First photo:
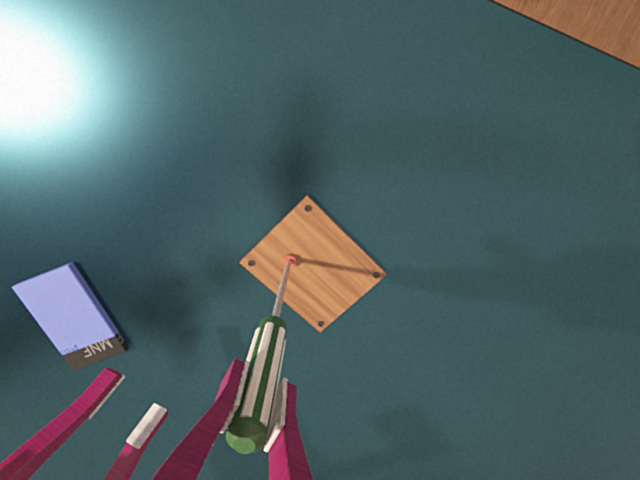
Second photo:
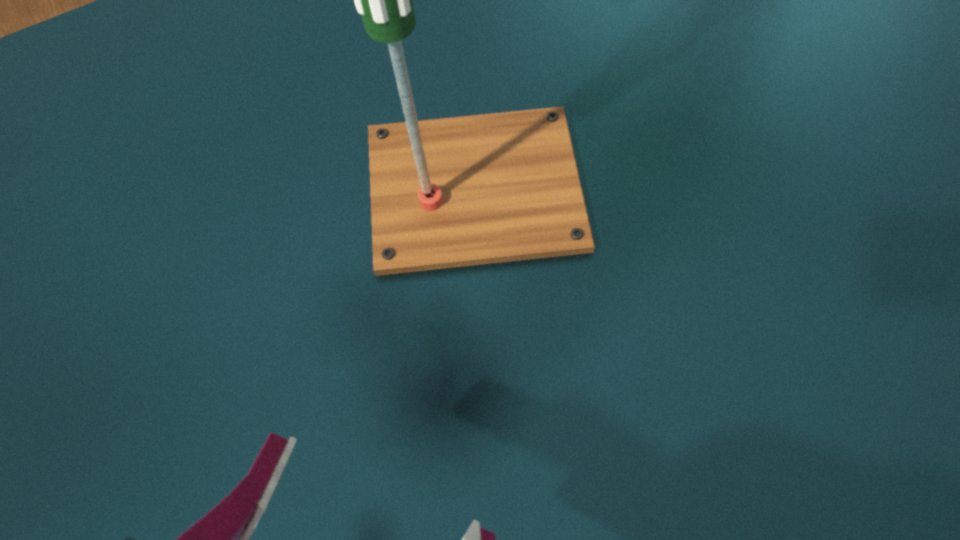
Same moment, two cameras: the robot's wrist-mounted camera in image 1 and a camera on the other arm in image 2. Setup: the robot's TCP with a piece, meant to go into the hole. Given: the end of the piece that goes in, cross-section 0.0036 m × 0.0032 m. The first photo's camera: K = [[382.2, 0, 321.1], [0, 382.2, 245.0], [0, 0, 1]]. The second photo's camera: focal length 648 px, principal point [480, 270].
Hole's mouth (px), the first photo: [289, 262]
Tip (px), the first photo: [288, 261]
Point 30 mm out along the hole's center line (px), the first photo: [287, 281]
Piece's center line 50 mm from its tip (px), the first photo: [280, 298]
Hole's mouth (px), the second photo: [429, 192]
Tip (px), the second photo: [426, 190]
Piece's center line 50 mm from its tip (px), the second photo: [406, 98]
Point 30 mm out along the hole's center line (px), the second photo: [421, 139]
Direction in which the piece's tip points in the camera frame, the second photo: [0.04, 0.42, 0.91]
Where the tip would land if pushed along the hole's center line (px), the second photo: [427, 192]
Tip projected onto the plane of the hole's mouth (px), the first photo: [289, 261]

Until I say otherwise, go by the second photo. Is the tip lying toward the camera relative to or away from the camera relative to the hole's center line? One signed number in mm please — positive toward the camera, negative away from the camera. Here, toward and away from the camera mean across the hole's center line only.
0

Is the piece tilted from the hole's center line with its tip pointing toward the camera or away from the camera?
Away

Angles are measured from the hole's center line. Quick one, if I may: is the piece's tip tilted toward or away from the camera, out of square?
Away

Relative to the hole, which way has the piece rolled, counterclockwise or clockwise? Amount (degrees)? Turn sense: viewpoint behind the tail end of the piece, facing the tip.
Can't tell exactly from this view: somewhere between 12 deg clockwise and 17 deg counterclockwise. I'd look again from closer, or from another side.

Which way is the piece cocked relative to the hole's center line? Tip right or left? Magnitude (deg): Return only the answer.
Right, 2 deg

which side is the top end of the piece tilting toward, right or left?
left

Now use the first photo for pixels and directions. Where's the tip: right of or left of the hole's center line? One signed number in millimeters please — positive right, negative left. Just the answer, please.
-1
